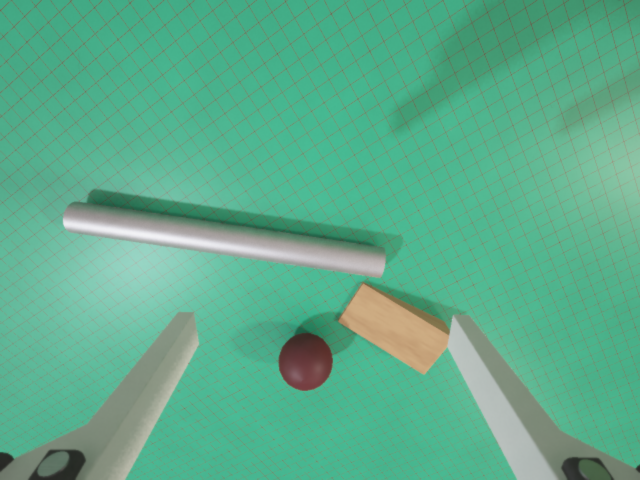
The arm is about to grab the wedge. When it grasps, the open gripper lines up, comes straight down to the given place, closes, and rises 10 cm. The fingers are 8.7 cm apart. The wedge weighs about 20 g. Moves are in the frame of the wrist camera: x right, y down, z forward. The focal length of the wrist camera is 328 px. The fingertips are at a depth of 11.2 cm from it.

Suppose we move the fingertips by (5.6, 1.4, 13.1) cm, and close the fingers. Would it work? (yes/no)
no

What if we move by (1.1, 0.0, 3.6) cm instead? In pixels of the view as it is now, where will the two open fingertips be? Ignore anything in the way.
(250, 307) and (443, 309)

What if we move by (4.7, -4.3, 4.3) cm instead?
(329, 213) and (513, 214)
